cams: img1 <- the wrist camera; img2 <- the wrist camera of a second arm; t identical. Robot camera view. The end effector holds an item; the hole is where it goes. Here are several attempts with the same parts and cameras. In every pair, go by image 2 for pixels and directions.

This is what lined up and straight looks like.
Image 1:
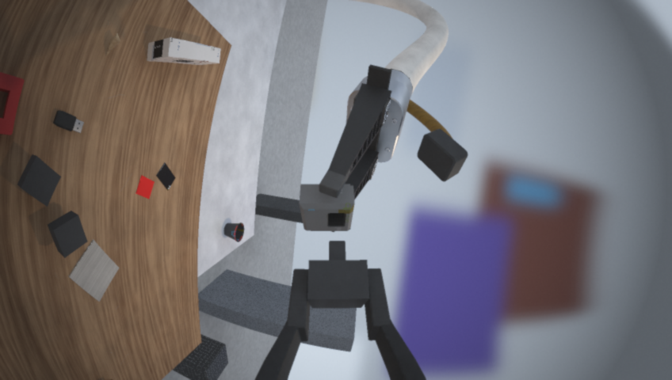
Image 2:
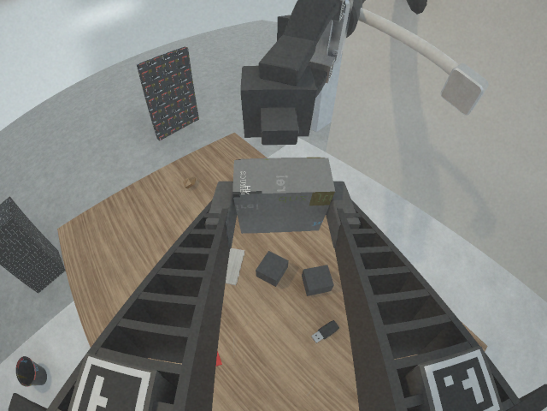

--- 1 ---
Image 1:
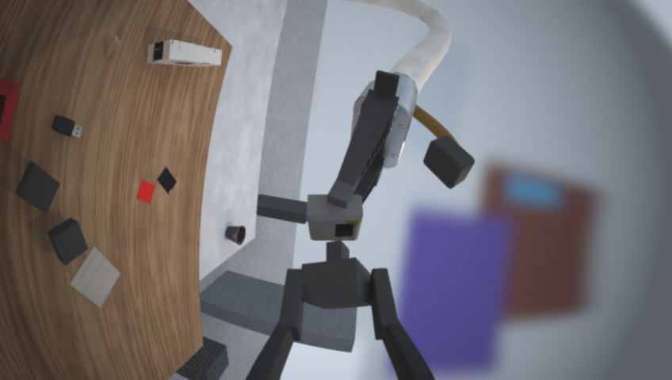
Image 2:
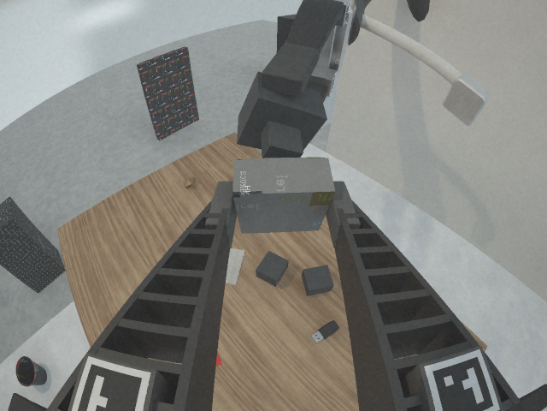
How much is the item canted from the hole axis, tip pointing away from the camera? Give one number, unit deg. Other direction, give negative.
0

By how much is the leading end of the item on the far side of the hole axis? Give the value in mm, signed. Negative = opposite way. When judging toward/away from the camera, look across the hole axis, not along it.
4.2

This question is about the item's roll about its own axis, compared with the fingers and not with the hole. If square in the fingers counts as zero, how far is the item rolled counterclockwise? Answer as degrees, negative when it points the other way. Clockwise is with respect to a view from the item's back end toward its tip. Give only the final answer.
22

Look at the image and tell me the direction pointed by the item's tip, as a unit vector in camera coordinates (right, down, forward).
[0.05, 0.86, -0.51]

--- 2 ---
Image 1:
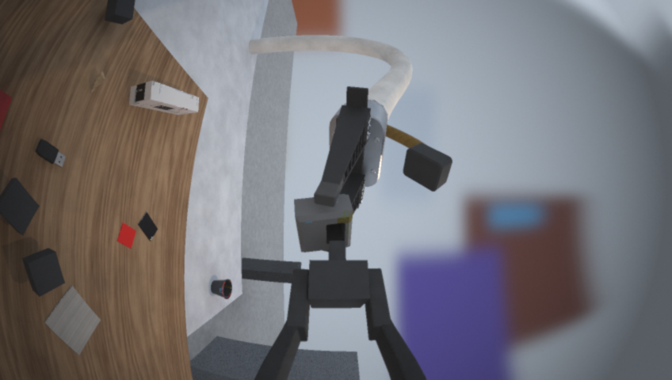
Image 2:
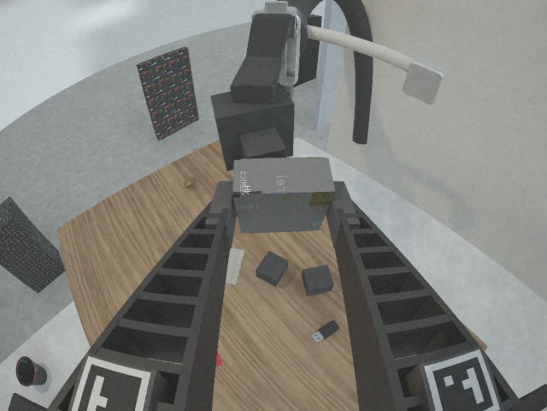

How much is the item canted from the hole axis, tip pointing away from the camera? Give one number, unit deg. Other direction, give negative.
-7

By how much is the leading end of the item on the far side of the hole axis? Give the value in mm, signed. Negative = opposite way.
-0.4

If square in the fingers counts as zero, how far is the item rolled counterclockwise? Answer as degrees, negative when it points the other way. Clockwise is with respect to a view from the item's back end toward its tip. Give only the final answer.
-1

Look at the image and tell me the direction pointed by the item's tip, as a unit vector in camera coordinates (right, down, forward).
[0.29, 0.75, -0.60]
